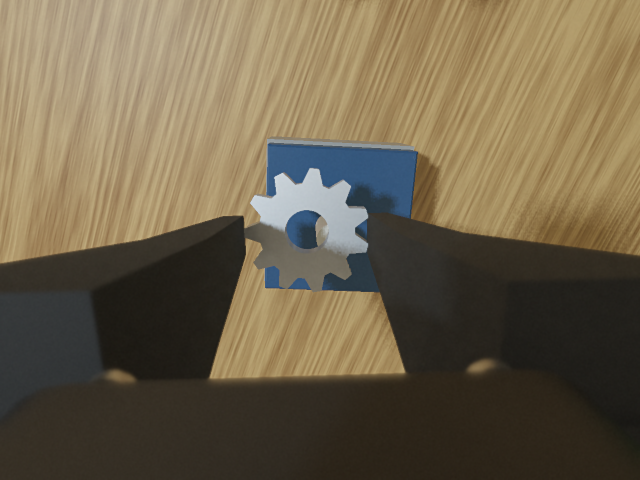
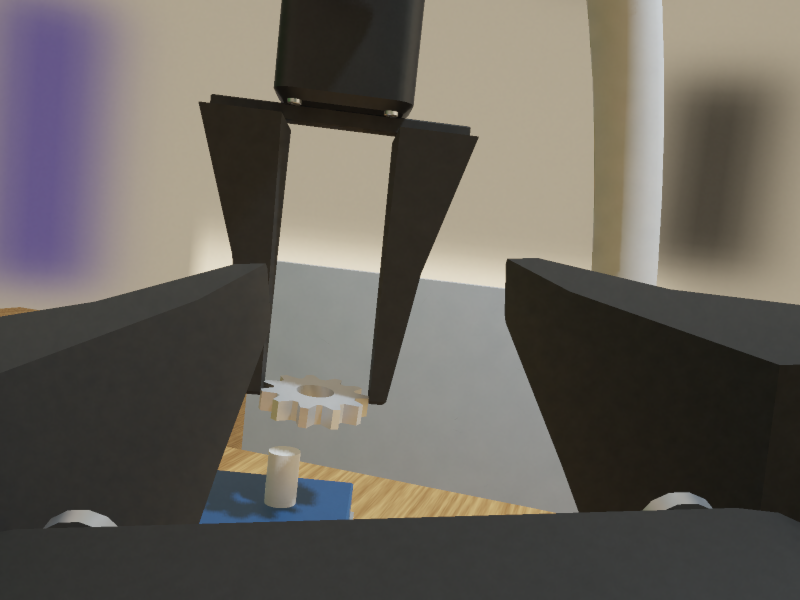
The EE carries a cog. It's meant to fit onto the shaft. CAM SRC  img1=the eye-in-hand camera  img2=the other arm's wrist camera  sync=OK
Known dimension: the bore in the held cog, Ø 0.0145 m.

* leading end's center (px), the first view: (307, 228)
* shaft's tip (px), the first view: (332, 239)
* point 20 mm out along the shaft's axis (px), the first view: (335, 254)
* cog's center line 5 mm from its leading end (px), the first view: (307, 230)
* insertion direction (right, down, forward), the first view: [-0.03, -0.27, 0.96]
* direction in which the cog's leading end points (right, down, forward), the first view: [0.00, -0.18, 0.98]
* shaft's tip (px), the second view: (284, 450)
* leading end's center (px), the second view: (312, 409)
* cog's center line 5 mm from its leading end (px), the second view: (314, 397)
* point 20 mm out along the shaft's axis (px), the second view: (289, 401)
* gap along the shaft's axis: 20 mm
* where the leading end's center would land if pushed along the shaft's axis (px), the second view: (307, 460)
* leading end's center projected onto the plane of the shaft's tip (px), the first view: (307, 216)
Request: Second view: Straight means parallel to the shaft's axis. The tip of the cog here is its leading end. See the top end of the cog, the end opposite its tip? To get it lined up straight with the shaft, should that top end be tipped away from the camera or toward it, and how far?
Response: Away from the camera, 5 degrees.
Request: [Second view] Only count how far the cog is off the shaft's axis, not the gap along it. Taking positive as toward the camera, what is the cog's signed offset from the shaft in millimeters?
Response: +10 mm
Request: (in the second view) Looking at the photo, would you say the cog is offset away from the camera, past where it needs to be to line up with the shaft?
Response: No
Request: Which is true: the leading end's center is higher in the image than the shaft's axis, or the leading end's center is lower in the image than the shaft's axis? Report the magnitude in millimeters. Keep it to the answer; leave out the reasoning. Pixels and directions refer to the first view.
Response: higher, 10 mm
